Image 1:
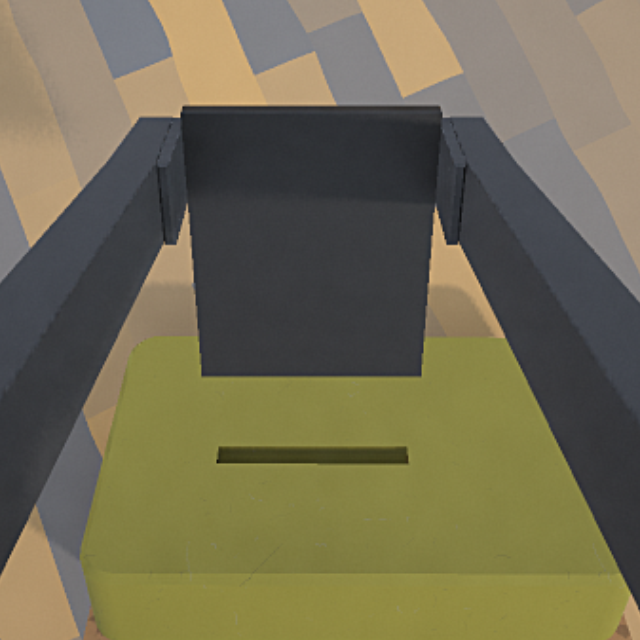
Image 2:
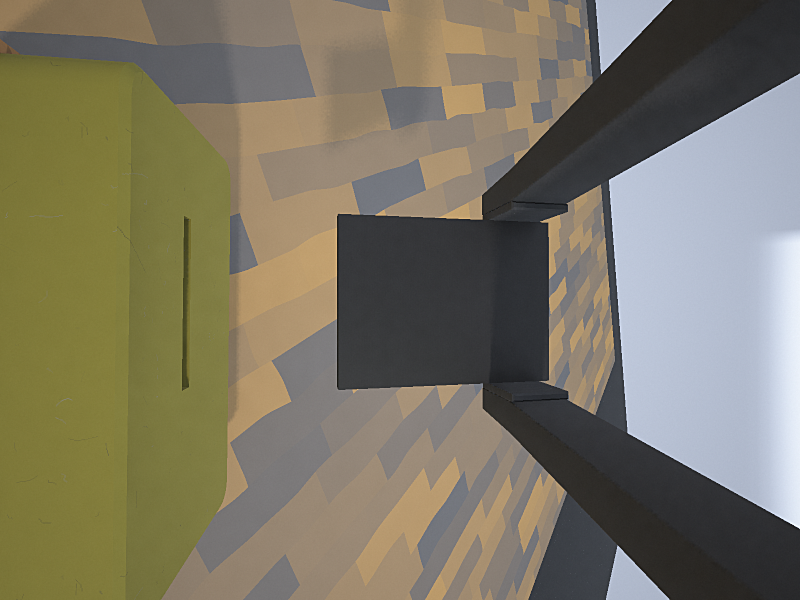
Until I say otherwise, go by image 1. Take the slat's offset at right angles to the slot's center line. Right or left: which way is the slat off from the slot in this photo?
It's off to the left.
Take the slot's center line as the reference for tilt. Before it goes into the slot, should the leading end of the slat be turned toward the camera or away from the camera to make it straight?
away
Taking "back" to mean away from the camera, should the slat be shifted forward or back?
back
